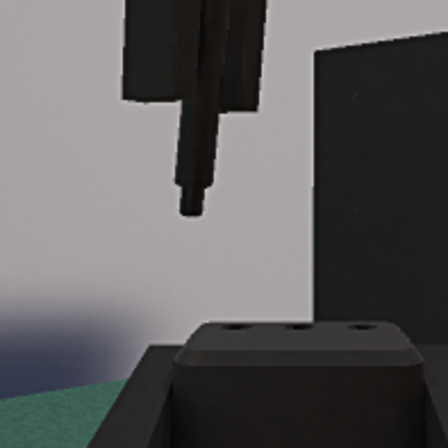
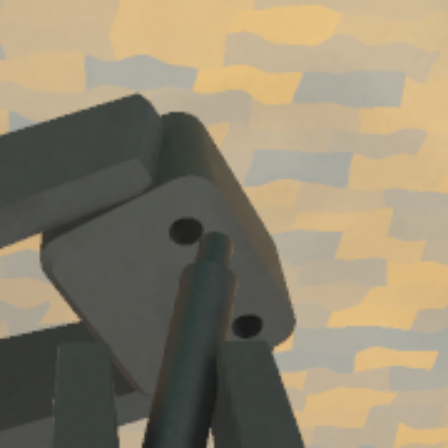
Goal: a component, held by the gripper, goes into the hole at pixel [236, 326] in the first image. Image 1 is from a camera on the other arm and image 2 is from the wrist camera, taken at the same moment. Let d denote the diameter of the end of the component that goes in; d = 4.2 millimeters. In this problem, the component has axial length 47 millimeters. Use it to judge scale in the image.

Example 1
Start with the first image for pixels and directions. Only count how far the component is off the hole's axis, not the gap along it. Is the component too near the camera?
No
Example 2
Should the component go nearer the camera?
Yes
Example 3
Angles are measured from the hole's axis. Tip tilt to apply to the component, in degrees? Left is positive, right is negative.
-4°
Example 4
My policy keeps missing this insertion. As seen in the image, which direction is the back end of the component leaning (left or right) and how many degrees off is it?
Right, 4 degrees
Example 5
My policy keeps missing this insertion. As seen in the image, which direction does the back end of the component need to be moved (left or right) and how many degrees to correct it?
Left, 4 degrees
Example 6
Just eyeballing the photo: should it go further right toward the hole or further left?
It should go further right.
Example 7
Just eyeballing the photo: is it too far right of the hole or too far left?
It's too far left.
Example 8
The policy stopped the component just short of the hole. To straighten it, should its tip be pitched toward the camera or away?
Its tip should be pitched toward the camera.
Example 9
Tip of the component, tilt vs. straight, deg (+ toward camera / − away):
-21°
